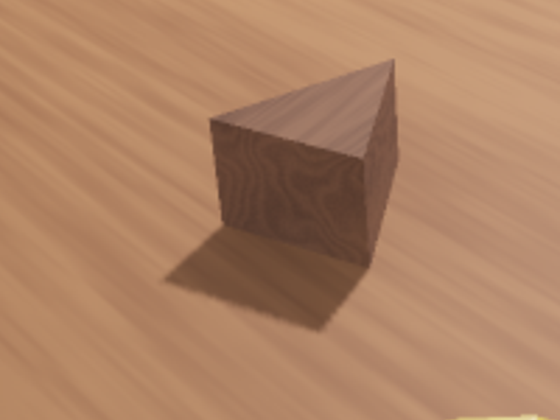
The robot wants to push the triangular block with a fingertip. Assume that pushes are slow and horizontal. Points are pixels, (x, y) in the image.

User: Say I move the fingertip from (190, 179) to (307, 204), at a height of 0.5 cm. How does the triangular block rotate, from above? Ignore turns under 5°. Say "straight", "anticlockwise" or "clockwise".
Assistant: anticlockwise
